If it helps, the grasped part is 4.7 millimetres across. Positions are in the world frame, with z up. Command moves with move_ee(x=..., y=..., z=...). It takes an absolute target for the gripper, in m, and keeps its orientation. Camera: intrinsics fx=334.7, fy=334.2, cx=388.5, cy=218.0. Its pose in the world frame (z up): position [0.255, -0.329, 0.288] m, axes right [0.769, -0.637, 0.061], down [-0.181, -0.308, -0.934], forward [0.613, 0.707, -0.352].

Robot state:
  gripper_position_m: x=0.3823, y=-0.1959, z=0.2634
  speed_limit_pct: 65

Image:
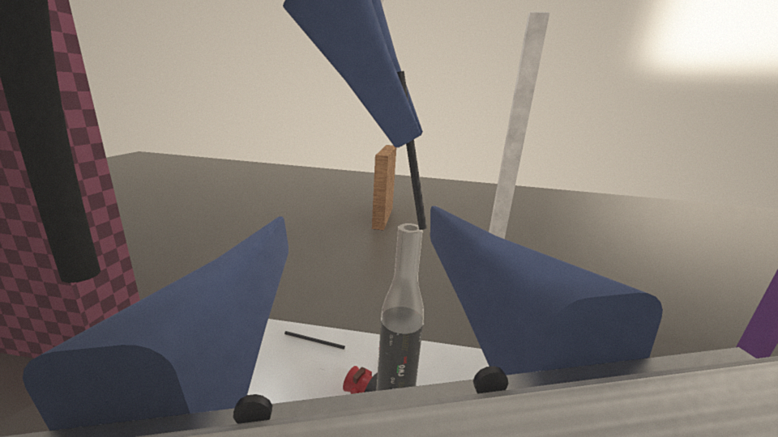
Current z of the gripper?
0.2634 m
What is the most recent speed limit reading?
65%
